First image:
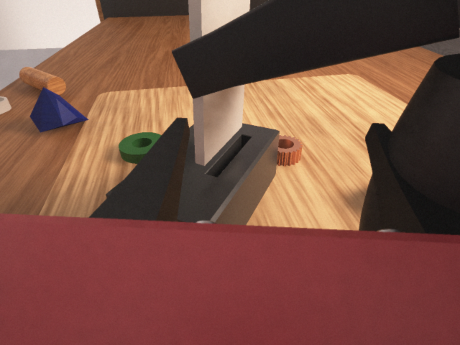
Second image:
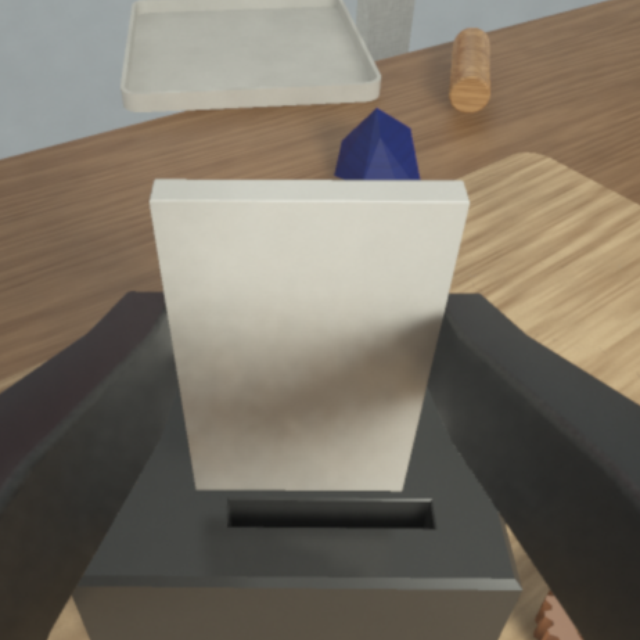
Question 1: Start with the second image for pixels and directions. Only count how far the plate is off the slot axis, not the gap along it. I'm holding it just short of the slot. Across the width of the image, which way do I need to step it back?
To the right.

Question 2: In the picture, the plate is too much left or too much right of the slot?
Too much left

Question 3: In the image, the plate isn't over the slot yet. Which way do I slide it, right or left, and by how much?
Right, 8.0 mm

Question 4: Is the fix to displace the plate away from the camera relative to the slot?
No

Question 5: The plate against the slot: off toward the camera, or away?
away

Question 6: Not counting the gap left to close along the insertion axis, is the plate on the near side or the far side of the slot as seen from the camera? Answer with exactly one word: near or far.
far

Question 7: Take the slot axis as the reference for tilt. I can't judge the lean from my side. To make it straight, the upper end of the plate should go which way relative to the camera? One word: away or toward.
away
